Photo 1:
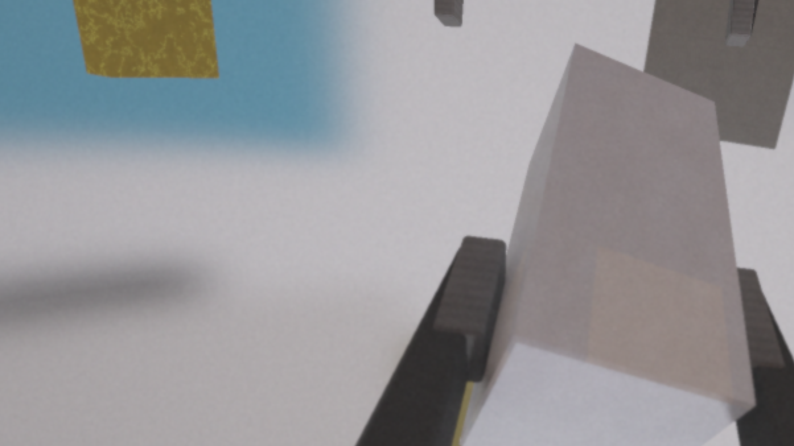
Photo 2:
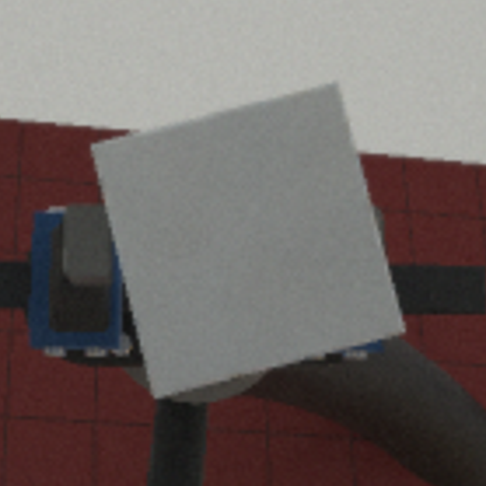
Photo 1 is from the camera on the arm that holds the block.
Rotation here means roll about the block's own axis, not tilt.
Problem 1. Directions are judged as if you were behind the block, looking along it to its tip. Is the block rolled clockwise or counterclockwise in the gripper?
clockwise

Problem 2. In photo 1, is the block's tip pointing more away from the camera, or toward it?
away

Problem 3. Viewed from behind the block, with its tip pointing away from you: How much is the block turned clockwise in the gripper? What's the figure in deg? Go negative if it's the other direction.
15

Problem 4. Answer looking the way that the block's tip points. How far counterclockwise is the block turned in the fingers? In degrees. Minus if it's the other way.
-15
